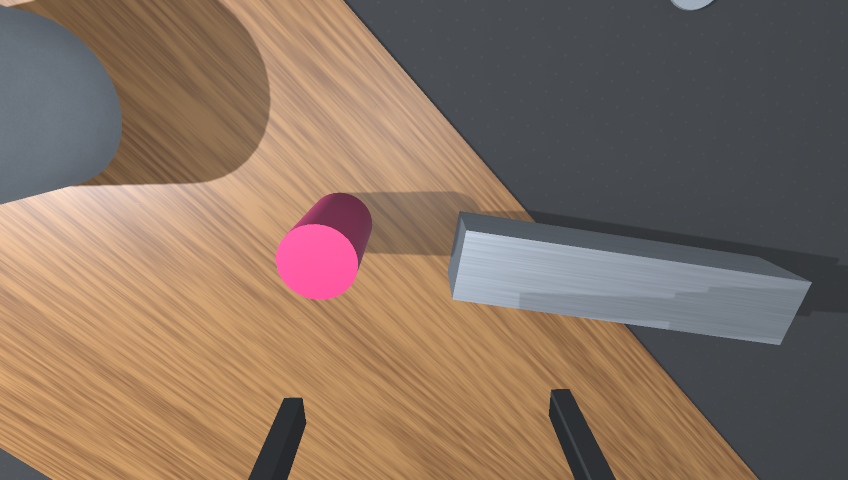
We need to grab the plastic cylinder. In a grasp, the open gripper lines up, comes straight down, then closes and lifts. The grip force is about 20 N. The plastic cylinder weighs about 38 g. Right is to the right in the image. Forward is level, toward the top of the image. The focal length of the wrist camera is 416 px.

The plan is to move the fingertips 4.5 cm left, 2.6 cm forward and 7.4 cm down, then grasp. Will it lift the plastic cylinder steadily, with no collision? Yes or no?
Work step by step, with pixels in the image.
Open fingertips: [239, 241] and [402, 236]
Their height above the table: 3.1 cm
Way in: clear.
The fingers overlap it by 2.2 cm from their tips.
Width at the pads: 3.1 cm
Once gripped, the pads press on it head-on.
Weight: about 38 g
Center of mass: [330, 240], 0.2 cm horizontally from the middle of where it's gripped
The pads can hold that.
Answer: Yes

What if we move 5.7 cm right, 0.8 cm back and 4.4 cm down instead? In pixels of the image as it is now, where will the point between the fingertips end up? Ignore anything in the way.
[568, 342]

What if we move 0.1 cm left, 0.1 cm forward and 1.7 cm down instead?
[422, 367]
